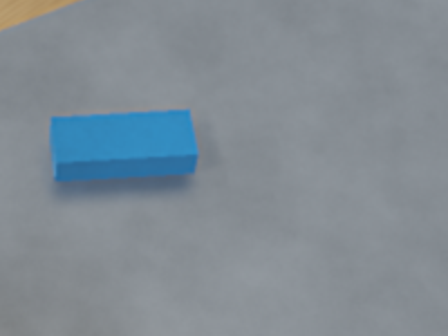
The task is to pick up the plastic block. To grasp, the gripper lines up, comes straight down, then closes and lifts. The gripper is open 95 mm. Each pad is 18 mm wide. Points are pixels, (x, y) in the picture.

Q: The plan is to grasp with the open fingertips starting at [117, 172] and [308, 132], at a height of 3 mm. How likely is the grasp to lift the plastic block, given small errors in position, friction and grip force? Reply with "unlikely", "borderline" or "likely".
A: unlikely
